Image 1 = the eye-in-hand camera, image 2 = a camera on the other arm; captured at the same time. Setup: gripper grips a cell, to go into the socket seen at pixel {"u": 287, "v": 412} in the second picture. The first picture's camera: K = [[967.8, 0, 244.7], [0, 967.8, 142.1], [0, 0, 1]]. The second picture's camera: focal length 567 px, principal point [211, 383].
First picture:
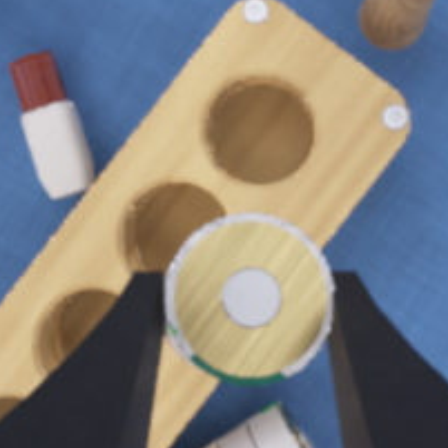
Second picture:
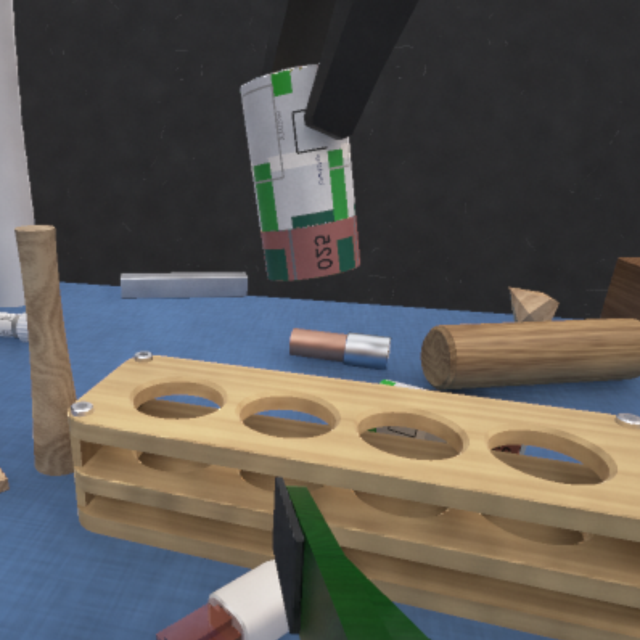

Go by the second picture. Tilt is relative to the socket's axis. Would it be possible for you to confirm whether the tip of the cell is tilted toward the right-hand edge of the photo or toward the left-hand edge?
It is tilted toward the right-hand edge.

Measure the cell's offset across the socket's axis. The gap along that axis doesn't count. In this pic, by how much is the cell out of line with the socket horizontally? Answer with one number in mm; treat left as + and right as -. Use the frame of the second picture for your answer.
-4 mm

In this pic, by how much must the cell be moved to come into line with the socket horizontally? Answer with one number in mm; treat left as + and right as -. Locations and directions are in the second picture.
+4 mm

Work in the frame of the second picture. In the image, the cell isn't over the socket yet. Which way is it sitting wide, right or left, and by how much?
Right, 4 mm

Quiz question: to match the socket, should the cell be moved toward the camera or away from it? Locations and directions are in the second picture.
Toward it

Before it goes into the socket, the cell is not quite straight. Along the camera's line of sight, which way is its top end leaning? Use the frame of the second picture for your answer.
Away from the camera

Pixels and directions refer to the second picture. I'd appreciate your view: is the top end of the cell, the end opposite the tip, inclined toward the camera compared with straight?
No

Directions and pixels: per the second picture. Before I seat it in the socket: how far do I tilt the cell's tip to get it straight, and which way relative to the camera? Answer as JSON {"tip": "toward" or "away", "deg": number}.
{"tip": "away", "deg": 4}
